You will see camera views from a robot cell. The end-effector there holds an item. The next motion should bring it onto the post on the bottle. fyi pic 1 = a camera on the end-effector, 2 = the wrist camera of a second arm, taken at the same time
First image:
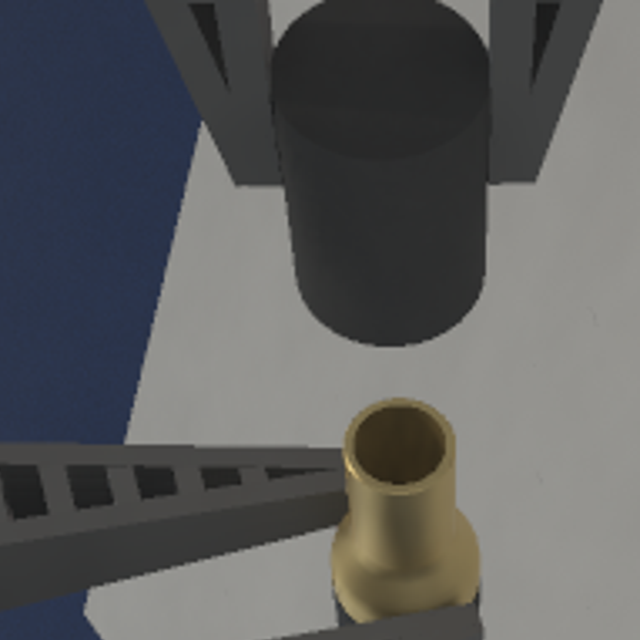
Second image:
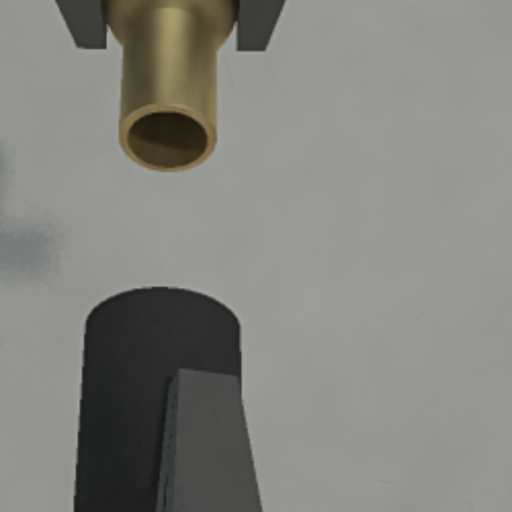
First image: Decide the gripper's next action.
It's lined up and straight, so push it straight on.
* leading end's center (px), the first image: [390, 270]
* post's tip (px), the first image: [399, 444]
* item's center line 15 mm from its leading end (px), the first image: [383, 139]
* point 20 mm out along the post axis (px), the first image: [393, 315]
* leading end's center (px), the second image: [163, 329]
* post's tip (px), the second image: [167, 140]
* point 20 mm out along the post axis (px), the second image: [164, 282]
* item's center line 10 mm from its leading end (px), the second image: [161, 412]
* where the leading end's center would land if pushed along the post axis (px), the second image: [167, 140]
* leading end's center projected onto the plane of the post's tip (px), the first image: [399, 444]
